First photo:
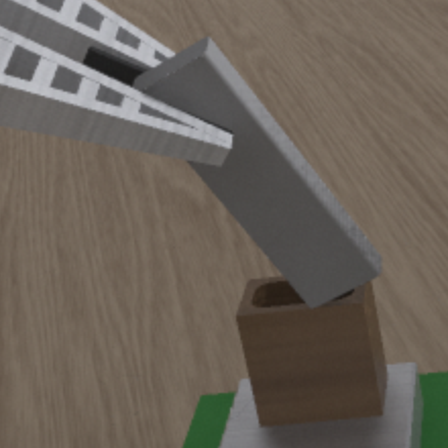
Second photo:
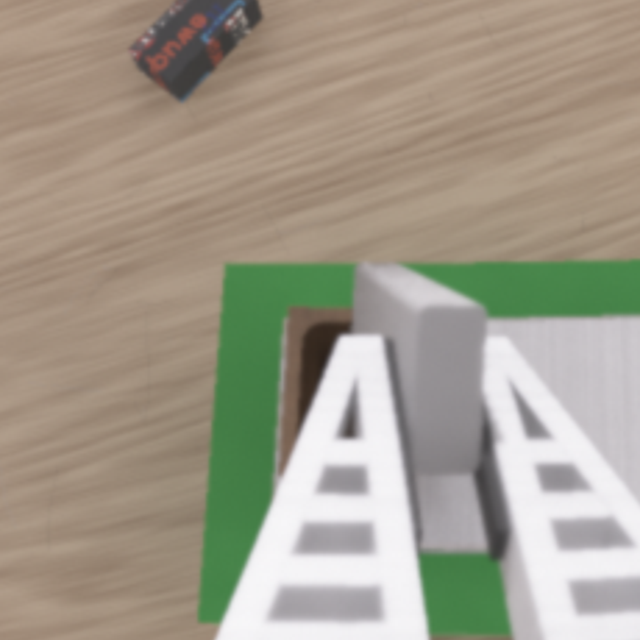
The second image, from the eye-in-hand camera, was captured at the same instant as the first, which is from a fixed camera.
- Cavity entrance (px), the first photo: (303, 290)
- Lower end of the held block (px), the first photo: (345, 282)
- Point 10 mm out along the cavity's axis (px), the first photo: (294, 245)
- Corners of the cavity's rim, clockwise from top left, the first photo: (257, 283), (357, 272), (352, 298), (248, 309)
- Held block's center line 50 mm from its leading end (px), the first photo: (191, 92)
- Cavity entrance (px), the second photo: (336, 390)
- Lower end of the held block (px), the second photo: (376, 319)
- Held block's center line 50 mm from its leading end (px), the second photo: (437, 379)
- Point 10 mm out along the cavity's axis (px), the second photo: (328, 374)
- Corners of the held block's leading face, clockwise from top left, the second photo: (355, 261), (401, 263), (397, 376), (350, 375)
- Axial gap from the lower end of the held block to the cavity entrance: 3.7 mm
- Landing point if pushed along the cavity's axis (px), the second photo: (378, 326)
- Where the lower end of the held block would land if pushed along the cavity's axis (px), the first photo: (348, 299)

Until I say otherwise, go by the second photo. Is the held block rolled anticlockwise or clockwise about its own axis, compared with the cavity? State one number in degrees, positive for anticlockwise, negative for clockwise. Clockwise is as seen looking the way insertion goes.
0

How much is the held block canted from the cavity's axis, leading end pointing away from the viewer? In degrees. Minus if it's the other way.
26

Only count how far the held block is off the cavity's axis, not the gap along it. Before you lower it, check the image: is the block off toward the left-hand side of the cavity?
No

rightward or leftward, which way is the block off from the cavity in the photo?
rightward

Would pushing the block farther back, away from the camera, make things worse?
Yes

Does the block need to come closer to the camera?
Yes.

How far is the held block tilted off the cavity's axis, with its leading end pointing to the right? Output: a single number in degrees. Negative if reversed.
-3

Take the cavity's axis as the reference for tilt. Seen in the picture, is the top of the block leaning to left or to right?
right

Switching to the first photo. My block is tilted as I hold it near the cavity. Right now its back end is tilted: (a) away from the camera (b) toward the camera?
b
